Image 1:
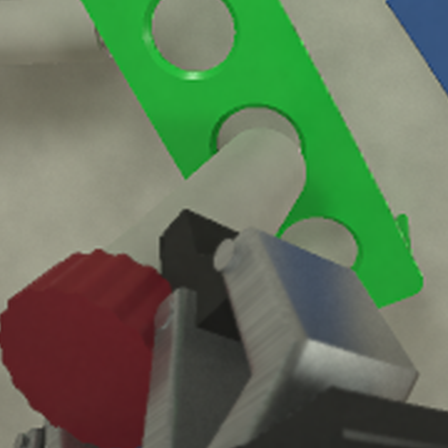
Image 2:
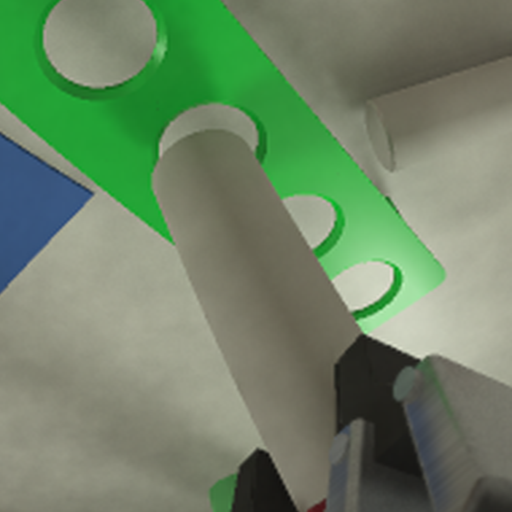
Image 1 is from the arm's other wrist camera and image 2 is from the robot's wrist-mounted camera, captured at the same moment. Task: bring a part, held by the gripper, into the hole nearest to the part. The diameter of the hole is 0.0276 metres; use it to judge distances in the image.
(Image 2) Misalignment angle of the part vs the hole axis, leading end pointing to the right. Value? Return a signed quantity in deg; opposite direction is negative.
-7

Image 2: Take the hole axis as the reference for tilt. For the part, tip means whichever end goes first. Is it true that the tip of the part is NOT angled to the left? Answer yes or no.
no
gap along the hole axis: 9.8 mm
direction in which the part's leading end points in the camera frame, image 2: [-0.46, -0.59, 0.67]
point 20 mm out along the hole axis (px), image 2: [225, 198]
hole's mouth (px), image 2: [210, 151]
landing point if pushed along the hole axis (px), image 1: [268, 156]
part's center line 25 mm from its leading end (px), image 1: [238, 199]
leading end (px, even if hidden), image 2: [202, 170]
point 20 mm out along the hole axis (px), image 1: [246, 176]
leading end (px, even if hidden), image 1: [264, 169]
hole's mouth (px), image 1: [257, 149]
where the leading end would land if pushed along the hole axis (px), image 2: [195, 148]

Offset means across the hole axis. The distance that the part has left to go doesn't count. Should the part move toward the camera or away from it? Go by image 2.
away

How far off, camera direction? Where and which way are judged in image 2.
2.5 mm too close to the camera.

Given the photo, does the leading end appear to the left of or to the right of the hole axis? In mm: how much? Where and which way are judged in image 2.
3.5 mm left

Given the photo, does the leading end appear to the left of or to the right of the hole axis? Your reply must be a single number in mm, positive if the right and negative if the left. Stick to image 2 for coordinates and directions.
-3.5

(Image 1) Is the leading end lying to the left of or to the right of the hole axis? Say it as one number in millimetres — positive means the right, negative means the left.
+4.2

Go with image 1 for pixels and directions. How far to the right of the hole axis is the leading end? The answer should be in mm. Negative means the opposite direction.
+4.2
